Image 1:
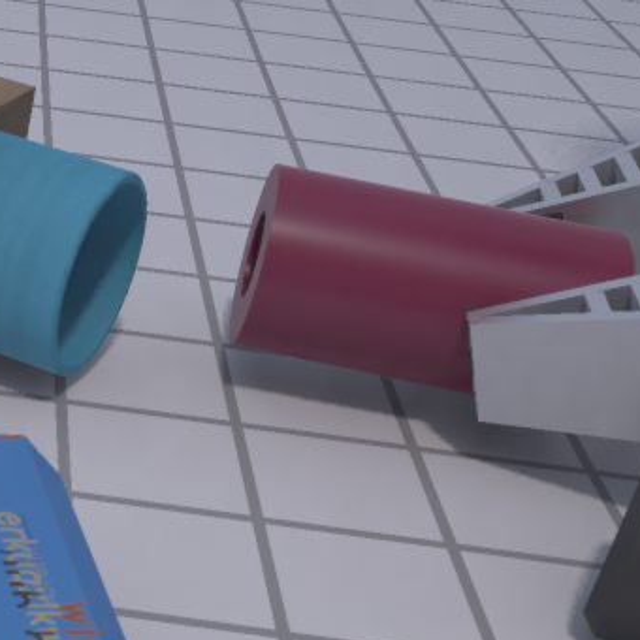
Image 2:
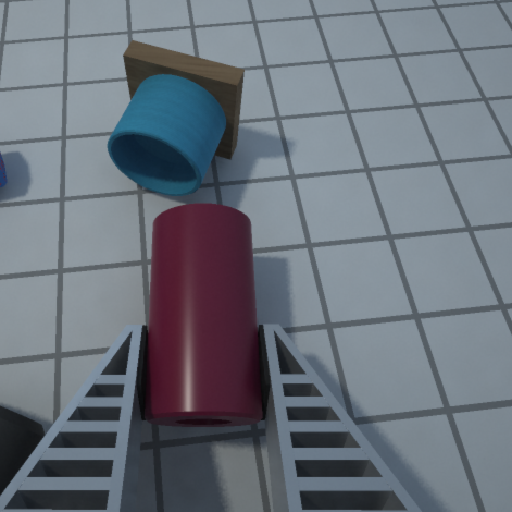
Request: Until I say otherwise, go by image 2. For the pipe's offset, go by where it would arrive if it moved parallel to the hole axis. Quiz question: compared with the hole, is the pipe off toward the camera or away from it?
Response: Toward it

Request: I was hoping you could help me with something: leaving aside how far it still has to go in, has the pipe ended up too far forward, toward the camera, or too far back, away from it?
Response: forward

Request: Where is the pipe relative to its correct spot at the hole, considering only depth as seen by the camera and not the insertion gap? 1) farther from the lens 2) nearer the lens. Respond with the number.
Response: 2

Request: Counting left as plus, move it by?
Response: 20 mm

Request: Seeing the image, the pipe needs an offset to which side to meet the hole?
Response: The left

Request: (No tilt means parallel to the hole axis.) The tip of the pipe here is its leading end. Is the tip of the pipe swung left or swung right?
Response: It's swung left.
